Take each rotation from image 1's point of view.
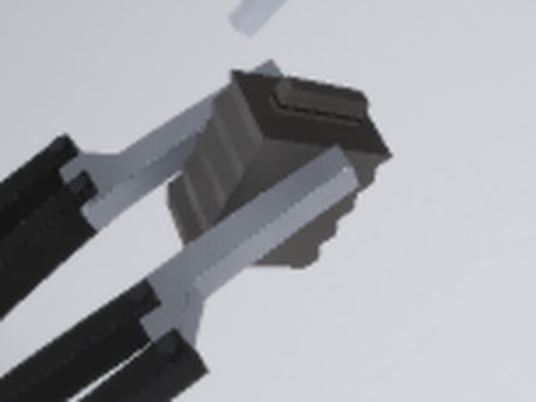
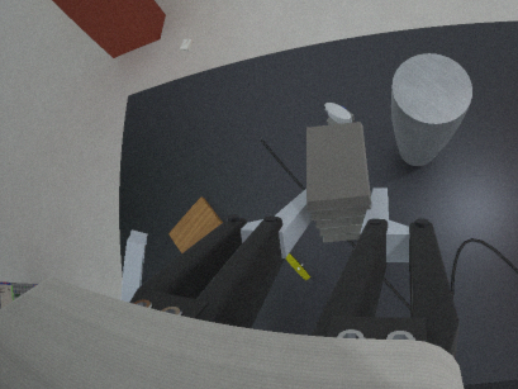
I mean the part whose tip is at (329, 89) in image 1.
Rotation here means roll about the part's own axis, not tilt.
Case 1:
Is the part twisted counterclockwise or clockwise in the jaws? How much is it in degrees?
clockwise, 9°
